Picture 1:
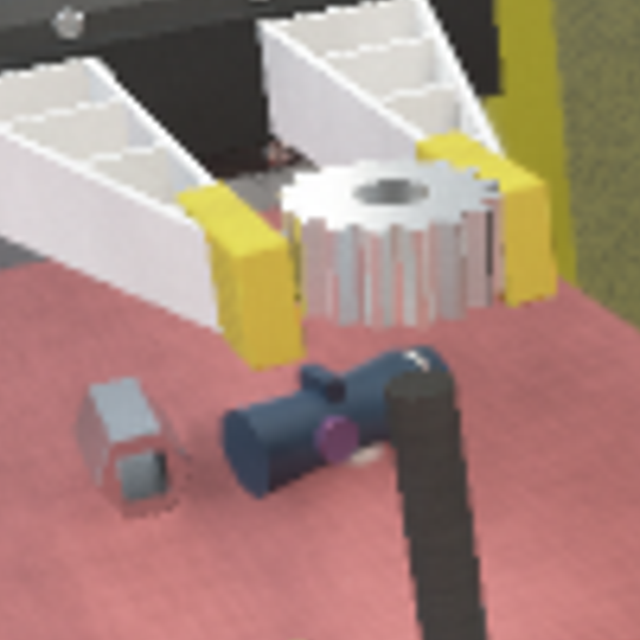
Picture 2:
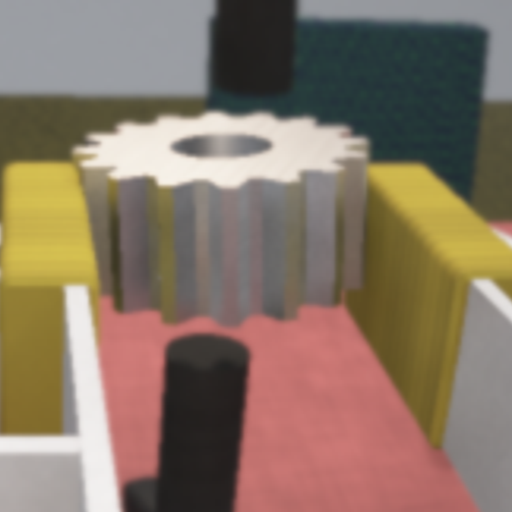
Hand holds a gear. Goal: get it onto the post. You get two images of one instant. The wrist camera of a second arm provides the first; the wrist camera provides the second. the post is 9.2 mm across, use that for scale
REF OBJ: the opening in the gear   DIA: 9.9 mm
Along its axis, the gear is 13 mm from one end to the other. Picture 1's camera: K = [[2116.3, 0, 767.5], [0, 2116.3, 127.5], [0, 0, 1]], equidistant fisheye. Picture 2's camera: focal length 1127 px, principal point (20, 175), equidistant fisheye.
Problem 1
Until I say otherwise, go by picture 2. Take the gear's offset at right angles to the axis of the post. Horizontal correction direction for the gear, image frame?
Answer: left
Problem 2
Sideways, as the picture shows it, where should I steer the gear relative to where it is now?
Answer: Further left
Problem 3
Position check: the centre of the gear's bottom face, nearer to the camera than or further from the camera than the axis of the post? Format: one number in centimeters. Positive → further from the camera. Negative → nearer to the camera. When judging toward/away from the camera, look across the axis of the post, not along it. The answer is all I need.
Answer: -0.5
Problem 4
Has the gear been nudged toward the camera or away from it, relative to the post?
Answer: Toward it
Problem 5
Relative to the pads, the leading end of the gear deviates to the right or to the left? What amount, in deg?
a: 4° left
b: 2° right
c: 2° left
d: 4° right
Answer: d
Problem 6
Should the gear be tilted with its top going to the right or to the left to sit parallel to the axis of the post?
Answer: right
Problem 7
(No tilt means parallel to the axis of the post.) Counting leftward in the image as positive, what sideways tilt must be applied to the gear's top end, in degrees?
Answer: -4°
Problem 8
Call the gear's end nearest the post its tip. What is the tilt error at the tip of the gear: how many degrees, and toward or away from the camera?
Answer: 2° toward the camera
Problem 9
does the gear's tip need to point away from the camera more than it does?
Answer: yes
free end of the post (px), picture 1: (419, 383)
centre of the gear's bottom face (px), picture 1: (394, 287)
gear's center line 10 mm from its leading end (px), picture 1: (391, 213)
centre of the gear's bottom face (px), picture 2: (223, 271)
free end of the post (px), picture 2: (207, 351)
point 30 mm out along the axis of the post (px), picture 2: (224, 73)
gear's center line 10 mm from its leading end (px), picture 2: (221, 173)
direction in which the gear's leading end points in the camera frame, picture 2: [0.07, 0.96, 0.26]
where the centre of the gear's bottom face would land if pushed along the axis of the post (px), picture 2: (215, 374)
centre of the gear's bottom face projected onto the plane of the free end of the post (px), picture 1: (404, 369)
